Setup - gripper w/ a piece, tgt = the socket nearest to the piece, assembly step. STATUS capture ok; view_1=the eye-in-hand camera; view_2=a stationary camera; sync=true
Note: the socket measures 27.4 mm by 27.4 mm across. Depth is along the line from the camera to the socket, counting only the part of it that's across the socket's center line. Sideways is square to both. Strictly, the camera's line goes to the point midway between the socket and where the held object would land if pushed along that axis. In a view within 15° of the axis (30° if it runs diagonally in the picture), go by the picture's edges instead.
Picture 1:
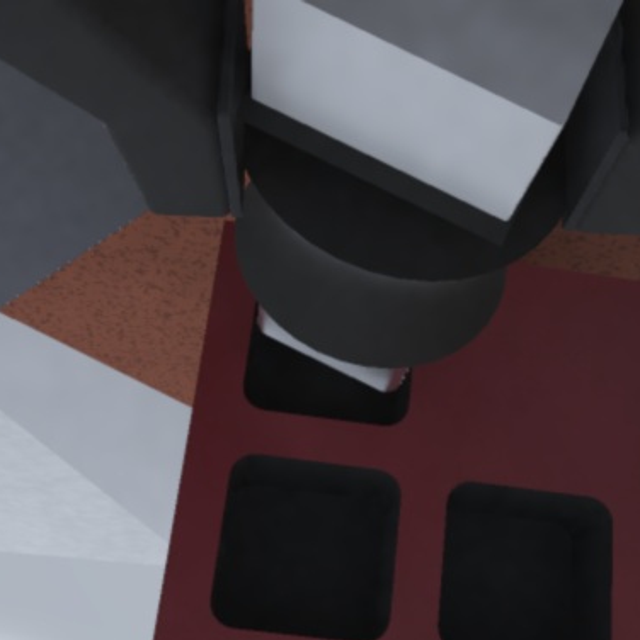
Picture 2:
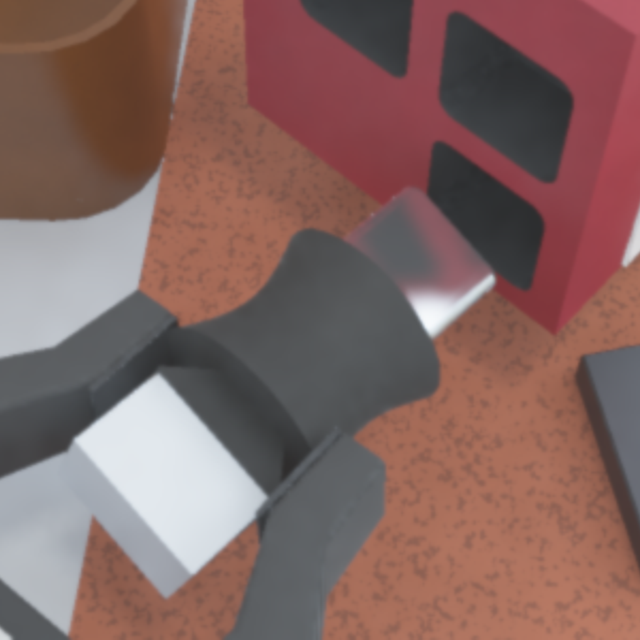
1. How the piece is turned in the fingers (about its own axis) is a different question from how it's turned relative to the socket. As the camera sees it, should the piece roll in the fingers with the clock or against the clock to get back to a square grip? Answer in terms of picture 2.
against the clock
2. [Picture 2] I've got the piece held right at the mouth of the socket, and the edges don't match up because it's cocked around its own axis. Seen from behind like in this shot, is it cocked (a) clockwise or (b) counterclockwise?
a
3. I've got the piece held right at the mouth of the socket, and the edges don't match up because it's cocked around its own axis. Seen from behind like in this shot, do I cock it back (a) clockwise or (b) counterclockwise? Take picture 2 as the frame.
b
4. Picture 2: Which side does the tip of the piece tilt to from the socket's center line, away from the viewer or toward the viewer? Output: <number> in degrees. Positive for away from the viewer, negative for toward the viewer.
3
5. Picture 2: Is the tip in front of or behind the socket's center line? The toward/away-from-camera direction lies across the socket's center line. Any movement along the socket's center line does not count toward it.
Behind
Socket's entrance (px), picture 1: (333, 341)
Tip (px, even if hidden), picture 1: (355, 300)
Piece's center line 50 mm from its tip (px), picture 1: (408, 124)
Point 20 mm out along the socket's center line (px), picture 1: (345, 288)
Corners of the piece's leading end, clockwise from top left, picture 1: (322, 211), (450, 273), (391, 394), (257, 328)
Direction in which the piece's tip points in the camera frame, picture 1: [-0.12, 0.27, 0.96]
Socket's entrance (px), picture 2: (482, 217)
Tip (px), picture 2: (434, 252)
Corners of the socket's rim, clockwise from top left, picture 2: (433, 132), (548, 216), (529, 297), (423, 218)
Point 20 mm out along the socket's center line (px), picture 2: (412, 281)
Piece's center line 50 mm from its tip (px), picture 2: (238, 421)
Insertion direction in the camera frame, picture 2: [0.63, -0.56, 0.54]
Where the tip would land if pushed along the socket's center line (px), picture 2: (471, 218)
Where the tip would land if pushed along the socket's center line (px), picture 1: (348, 328)
